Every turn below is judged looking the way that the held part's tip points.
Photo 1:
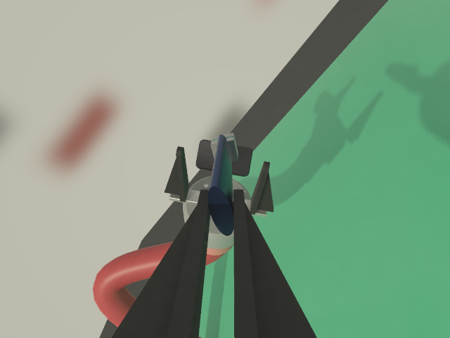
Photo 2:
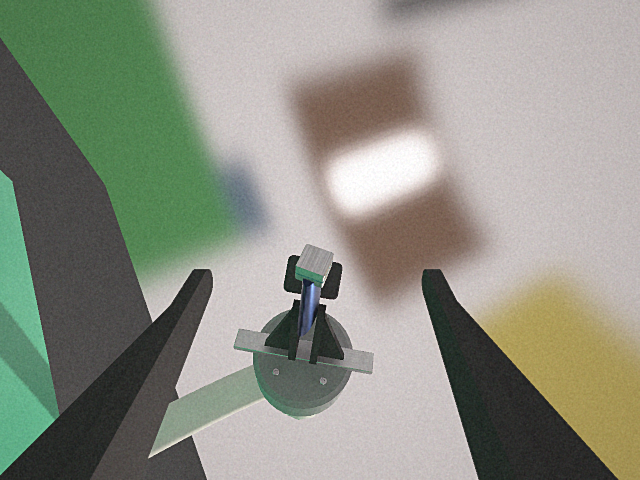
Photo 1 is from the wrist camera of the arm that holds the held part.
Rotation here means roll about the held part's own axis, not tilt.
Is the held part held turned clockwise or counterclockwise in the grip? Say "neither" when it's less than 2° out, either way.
Counterclockwise
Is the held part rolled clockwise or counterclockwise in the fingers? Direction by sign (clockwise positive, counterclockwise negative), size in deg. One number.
-11
